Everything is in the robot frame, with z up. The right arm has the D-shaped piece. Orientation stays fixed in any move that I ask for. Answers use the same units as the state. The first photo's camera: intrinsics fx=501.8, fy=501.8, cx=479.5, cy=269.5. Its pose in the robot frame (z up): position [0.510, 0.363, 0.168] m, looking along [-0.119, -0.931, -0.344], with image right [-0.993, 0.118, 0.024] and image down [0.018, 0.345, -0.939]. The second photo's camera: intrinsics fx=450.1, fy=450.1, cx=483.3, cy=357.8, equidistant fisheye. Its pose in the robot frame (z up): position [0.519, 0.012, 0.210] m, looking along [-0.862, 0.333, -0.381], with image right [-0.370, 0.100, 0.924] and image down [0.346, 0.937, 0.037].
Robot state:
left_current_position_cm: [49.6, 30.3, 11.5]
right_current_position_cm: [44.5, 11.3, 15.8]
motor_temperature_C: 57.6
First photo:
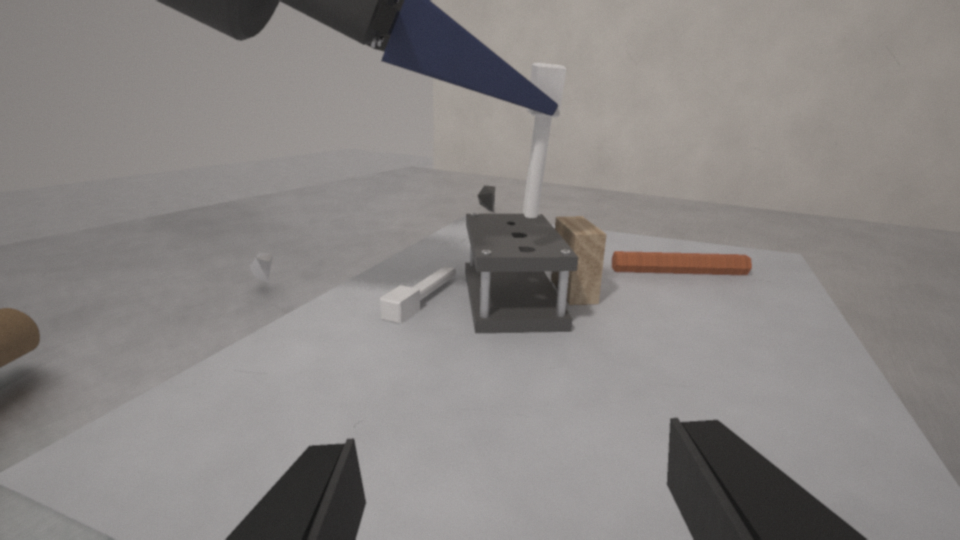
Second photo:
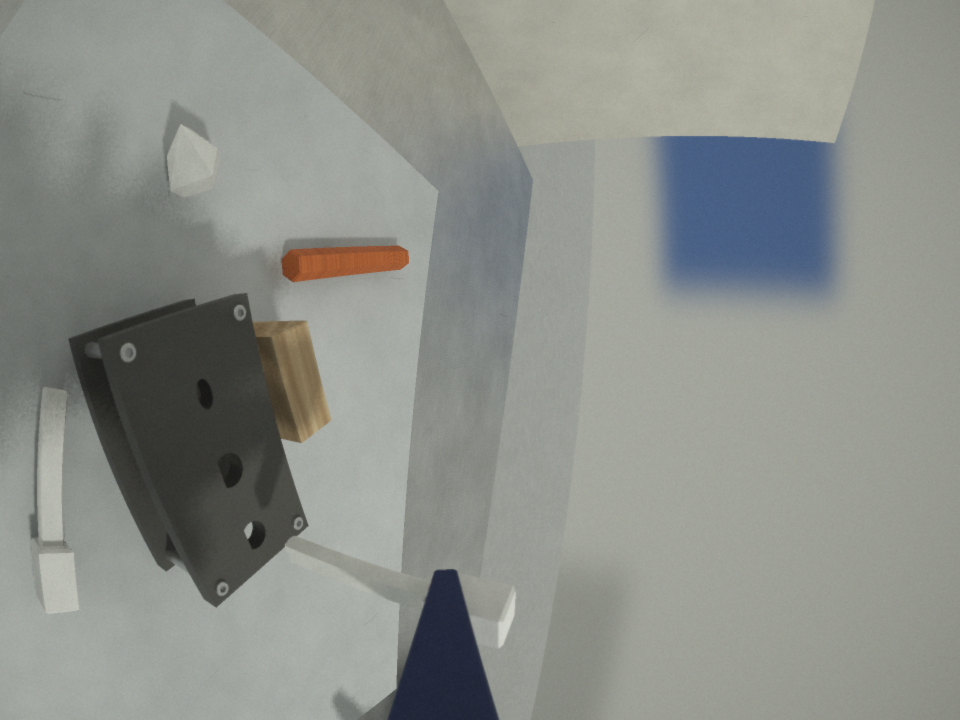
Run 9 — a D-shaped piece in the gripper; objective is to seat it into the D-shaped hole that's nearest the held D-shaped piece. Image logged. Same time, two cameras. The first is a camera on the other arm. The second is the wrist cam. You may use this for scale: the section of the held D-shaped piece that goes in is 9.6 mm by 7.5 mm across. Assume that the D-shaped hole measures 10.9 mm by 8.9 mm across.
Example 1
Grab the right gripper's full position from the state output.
[44.5, 11.3, 15.8]
